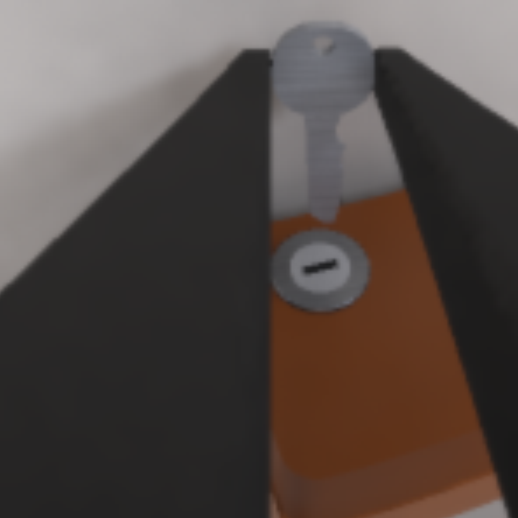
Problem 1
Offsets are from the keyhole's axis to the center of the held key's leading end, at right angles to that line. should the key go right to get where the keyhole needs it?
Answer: no
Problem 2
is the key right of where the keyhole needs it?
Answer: yes
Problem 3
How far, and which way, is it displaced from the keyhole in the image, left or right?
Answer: 1 mm right
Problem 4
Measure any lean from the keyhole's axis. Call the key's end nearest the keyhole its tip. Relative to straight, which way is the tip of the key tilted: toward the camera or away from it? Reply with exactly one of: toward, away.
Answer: toward
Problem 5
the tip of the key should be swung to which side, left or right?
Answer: left
